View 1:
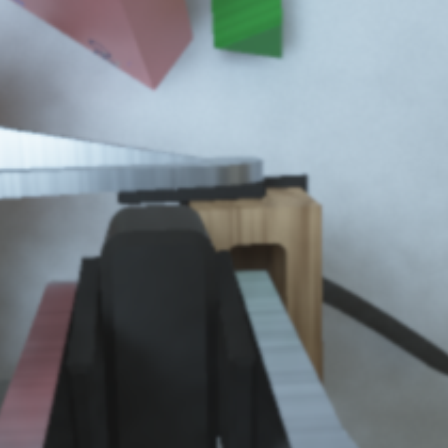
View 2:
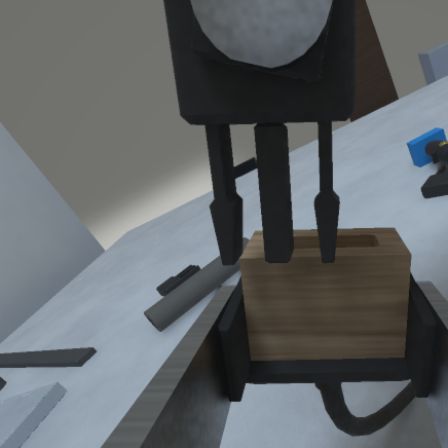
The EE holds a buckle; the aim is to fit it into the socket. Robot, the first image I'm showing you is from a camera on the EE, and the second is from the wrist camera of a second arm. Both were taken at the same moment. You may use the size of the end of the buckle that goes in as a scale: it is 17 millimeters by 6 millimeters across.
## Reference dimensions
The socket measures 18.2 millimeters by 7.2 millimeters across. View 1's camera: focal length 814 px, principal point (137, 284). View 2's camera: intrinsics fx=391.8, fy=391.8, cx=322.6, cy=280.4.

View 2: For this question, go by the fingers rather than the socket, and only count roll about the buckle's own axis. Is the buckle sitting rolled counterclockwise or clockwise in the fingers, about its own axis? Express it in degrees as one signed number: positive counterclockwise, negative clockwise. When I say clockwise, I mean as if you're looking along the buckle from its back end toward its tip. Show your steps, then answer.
Across its tip, its midline runs from (227, 258) to (334, 256)
Square in the fingers, that would run from (227, 259) to (334, 256)
So it's rolled about 1° clockwise
=> -1

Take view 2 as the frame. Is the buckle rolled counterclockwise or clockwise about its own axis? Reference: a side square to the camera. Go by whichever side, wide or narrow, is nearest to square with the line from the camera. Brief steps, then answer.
Across its tip, its midline runs from (227, 258) to (334, 256)
Square to the camera, that would run from (225, 261) to (333, 254)
So it's rolled about 8° clockwise
=> Clockwise

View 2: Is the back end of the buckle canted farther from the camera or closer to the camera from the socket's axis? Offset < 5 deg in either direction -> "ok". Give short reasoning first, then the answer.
If it were straight, the buckle would be seen about 71° from end-on
It's seen about 73° from end-on
Its back end leans 73 - 71 = 2° farther from the camera, so its tip points closer to the camera
=> ok

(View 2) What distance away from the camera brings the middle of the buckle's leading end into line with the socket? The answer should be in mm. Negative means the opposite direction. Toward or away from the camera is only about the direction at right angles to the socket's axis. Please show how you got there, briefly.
View 2: tip at (280, 257), socket at (324, 241)
View 1: tip at (156, 272), socket at (258, 316)
Let g be the gap along the axis, d the offset away from view 2's camera, and s the offset to the right in view 2
s ≈ -7.0 mm
In view 2 it looks -2.2 mm out along the axis: 0.95 g + 0.3 d + 0.02 s = -2.2
In view 1 it looks -9.7 mm across the axis (right is positive): 0.97 d - 0.24 s = -9.7
Solving: g = 1.5 mm, d = -11.7 mm
=> 11.7

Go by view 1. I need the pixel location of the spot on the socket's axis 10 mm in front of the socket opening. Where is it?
(266, 340)

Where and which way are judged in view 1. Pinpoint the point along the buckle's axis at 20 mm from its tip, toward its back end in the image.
(158, 315)

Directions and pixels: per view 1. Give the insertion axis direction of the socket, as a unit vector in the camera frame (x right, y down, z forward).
[0.05, -0.23, 0.97]

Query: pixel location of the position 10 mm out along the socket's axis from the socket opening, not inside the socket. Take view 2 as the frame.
(323, 182)

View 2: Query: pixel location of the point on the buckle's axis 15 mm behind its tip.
(272, 146)

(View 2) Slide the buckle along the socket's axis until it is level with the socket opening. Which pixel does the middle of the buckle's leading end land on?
(281, 267)

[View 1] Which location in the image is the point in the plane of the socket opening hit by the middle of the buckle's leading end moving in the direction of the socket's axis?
(156, 269)

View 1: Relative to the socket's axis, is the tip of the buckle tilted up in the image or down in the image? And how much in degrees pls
0 deg
